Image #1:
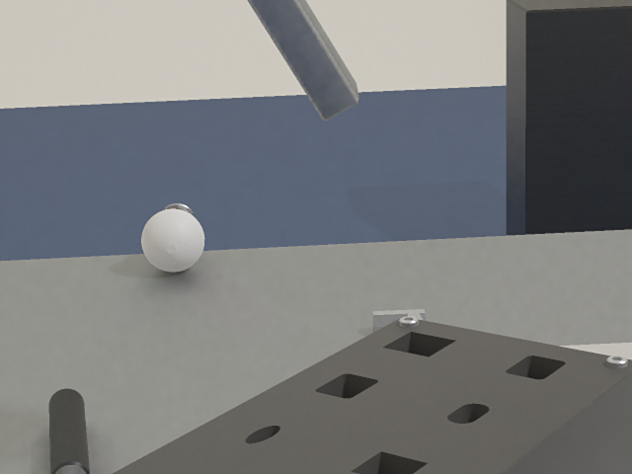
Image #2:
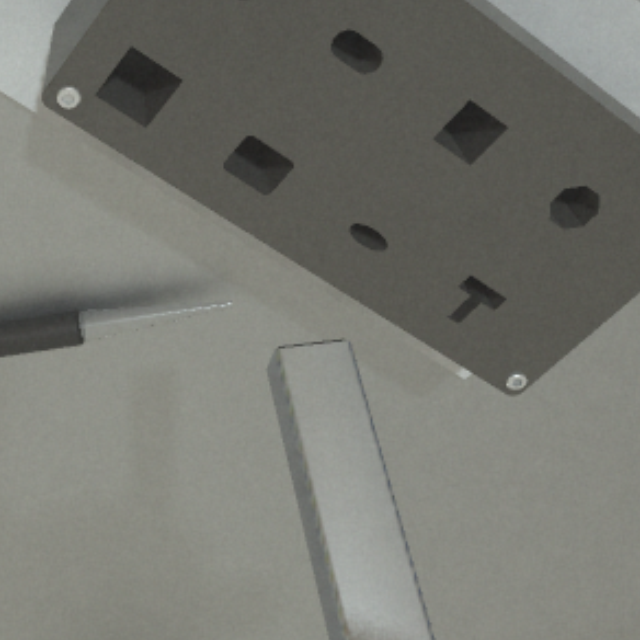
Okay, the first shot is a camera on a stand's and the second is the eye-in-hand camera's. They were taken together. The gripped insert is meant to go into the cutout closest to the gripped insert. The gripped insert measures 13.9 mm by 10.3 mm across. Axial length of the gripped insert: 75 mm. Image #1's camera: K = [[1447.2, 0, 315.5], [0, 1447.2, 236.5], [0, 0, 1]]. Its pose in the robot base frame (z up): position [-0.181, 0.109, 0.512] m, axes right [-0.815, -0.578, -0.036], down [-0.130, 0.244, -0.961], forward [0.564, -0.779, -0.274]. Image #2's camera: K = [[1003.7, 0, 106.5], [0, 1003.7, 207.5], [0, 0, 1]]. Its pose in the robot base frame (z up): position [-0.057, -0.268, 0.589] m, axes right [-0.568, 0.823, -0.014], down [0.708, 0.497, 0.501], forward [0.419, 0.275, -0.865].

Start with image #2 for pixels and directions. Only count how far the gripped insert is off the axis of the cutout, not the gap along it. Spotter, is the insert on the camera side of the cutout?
Yes
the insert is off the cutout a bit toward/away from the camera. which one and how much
toward, 0.7 mm
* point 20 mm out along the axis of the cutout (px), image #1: (344, 312)
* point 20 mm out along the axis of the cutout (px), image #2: (268, 206)
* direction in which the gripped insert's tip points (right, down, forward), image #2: [-0.14, -0.85, 0.51]
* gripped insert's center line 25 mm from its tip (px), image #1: (287, 17)
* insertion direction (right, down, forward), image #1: [0.04, 0.96, 0.27]
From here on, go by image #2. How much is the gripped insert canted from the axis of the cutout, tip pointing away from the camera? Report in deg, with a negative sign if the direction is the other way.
-30
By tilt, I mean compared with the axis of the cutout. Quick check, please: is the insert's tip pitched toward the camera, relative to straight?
Yes
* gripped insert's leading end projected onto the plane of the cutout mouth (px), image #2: (258, 162)
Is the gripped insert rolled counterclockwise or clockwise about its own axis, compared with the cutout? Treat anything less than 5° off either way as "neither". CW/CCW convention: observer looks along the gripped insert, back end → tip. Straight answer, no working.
counterclockwise
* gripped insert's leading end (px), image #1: (341, 103)
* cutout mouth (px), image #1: (347, 385)
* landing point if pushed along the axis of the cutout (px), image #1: (350, 385)
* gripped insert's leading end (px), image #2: (306, 352)
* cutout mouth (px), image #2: (258, 165)
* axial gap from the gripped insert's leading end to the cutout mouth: 73.5 mm
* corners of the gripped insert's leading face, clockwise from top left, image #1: (324, 104), (355, 86), (358, 102), (326, 121)
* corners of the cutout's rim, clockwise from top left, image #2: (249, 132), (296, 164), (267, 197), (220, 167)
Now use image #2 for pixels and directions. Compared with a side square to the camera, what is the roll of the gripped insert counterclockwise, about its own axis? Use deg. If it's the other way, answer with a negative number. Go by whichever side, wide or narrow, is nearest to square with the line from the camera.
-17
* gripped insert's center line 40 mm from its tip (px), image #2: (366, 585)
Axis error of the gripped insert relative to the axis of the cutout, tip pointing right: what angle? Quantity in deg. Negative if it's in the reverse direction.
0
